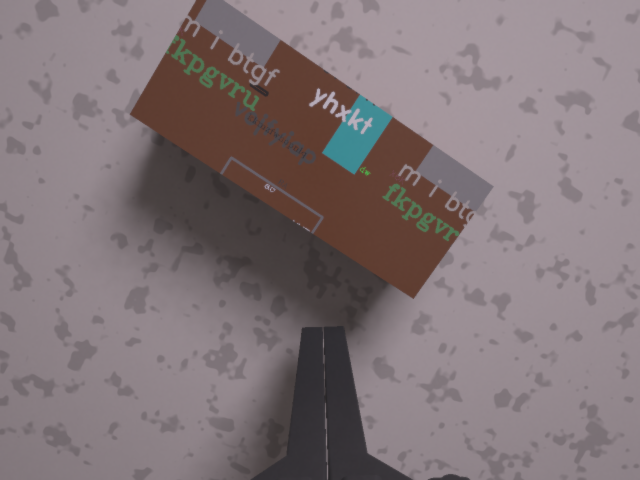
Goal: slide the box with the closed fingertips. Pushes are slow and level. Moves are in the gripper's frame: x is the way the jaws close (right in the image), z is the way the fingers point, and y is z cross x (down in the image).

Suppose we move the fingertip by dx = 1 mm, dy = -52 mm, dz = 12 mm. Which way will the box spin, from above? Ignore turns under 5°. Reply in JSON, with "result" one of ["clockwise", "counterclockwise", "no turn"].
{"result": "counterclockwise"}

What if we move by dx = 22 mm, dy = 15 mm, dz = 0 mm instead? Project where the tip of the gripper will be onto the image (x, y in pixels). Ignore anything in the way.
(404, 398)
